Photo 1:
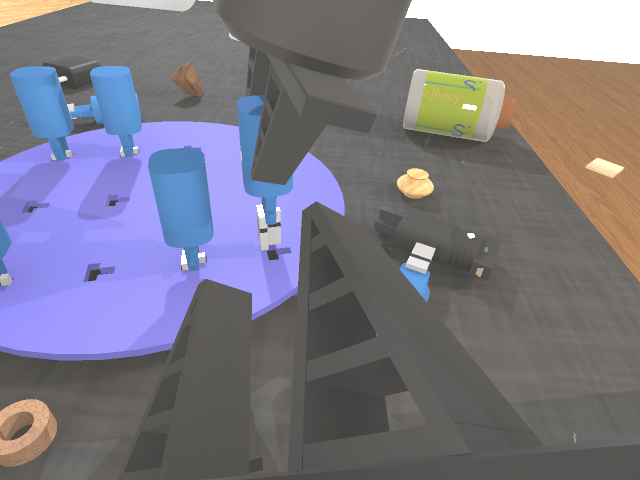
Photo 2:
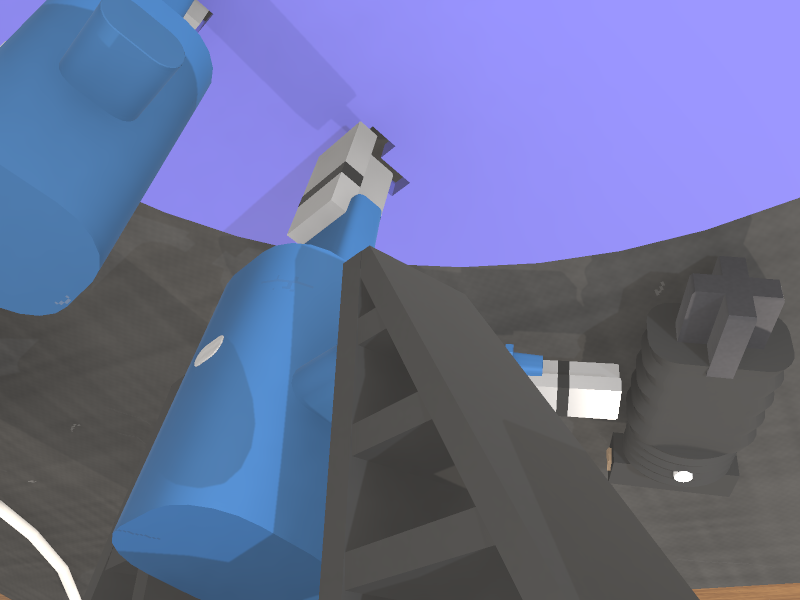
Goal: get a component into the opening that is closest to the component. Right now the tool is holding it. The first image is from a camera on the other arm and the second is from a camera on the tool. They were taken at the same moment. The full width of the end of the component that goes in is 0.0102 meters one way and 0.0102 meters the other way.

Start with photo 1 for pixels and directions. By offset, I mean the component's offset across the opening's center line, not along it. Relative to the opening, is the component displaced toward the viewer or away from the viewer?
Away from the viewer

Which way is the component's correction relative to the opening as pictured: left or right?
Right

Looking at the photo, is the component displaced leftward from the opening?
Yes
